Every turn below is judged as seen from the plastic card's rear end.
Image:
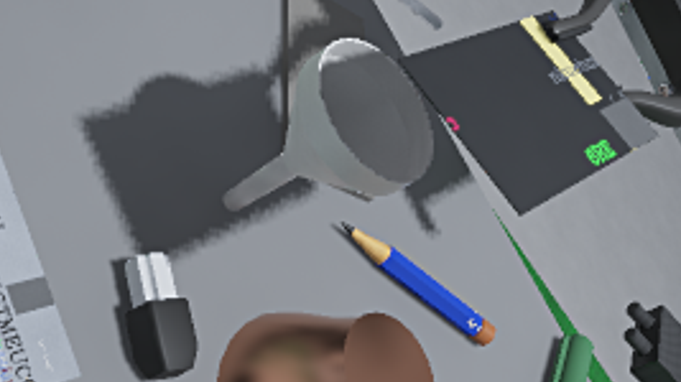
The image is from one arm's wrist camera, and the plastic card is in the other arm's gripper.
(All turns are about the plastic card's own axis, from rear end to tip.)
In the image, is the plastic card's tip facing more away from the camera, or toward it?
Toward
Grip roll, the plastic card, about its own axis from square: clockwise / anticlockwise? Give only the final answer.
Clockwise
